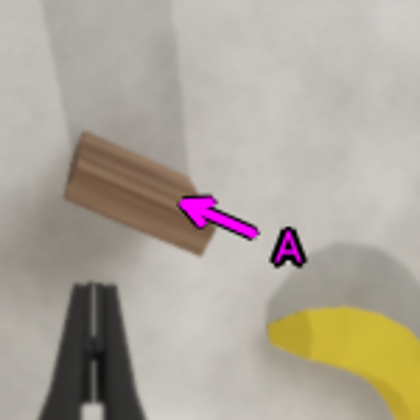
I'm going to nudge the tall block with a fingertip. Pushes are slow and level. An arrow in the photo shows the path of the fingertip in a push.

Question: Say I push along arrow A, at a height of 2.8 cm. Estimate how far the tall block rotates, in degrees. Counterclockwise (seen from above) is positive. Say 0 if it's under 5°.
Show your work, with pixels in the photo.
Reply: The push goes from (252, 233) to (185, 203).
In the photo, it goes mostly left.
The center of mass is at (135, 186). Projected to the push's height, it's at (134, 181).
The push's line passes through the center of mass.
Pushing left, through the center of mass, slides it with almost no turn.
Answer: 0
